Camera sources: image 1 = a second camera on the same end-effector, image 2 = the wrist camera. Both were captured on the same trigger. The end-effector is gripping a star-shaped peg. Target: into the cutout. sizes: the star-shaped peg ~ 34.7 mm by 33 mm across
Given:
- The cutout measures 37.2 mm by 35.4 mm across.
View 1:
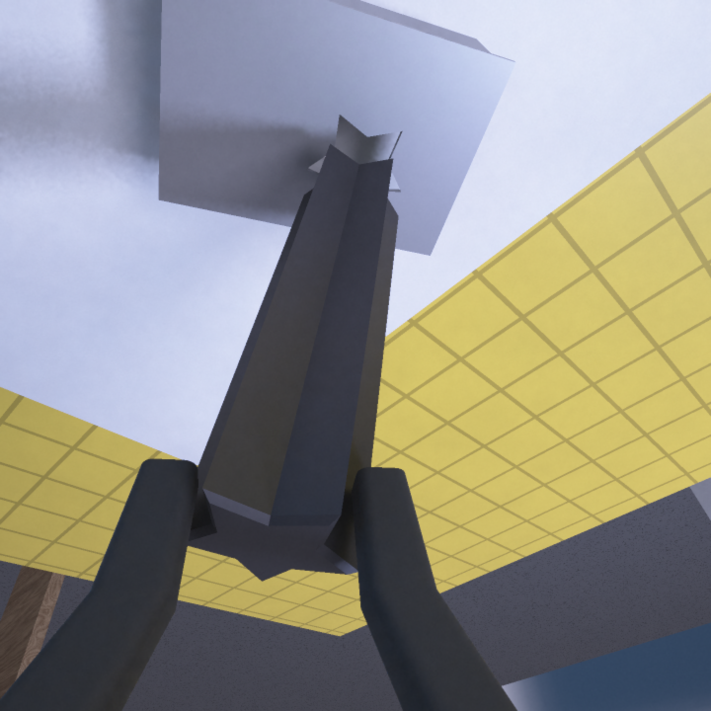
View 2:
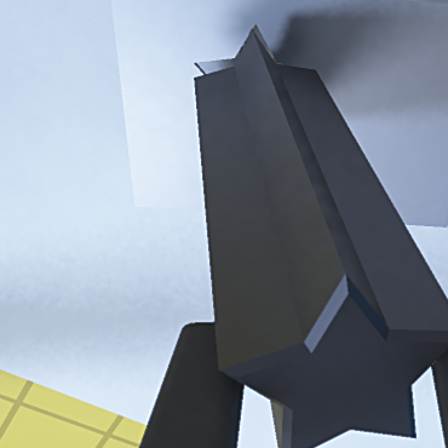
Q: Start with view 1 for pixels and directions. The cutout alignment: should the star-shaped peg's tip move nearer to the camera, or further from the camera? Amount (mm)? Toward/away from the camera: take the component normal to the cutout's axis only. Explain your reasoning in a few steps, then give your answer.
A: View 1: tip at [354, 189], cutout at [359, 165]
View 2: tip at [257, 91], cutout at [255, 87]
Let g be the gap along the axis, d the offset away from view 1's camera, and s the offset to the right in view 1
s ≈ -3.1 mm
In view 1 it looks 7.5 mm out along the axis: 0.42 g + 0.91 d + 0.02 s = 7.5
In view 2 it looks 0.8 mm out along the axis: 0.37 g - 0.73 d + 0.57 s = 0.8
Solving: g = 12.2 mm, d = 2.7 mm
=> 2.7 mm nearer
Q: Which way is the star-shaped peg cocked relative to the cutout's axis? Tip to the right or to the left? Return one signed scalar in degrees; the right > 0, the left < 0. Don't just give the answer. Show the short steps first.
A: Tip at [354, 189]
50 mm back along its center line: [333, 273]
If it were straight, that would be at [368, 272]
The difference has a component of 34.4 px to the left
At about 3.54 px/mm, that's 34.4 / 3.54 = 9.7 mm
Its rear end leans asin(9.7 / 50) = 11° that way, so its tip points to the right
=> 11
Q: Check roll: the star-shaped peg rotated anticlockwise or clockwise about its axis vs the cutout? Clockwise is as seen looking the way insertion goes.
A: Anticlockwise
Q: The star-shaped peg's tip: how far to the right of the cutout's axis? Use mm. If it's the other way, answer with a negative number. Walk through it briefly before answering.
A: Tip at [354, 189], cutout at [359, 165]
Gap along the axis ≈ 12.3 mm
Pushed straight in, it lands at [352, 174]
Its miss has a component of 8.4 px to the left
Scale that way ≈ 2.72 px/mm
Offset = 8.4 / 2.72 = 3.1 mm
=> -3.1
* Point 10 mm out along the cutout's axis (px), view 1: [361, 178]
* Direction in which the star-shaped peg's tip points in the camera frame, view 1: [0.11, -0.70, 0.71]
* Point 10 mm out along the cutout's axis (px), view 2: [252, 100]
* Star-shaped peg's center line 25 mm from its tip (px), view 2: [267, 121]
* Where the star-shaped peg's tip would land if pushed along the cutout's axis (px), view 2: [260, 76]
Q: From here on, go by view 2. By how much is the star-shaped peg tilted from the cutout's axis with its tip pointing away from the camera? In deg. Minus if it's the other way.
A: 6
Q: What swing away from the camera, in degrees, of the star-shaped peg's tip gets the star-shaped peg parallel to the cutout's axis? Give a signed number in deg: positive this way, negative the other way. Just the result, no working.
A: -6
